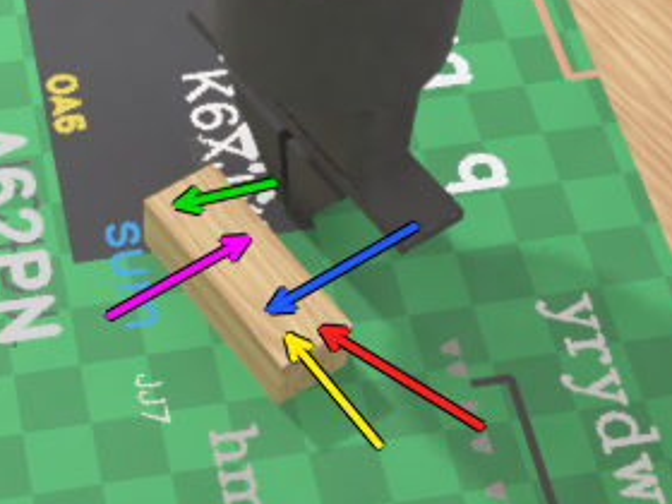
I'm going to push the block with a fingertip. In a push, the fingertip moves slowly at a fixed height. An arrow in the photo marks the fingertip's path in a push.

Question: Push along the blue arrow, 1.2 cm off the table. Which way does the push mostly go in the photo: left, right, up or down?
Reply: left

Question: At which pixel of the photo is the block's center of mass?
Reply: (244, 281)

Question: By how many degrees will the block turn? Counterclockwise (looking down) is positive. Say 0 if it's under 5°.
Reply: -14
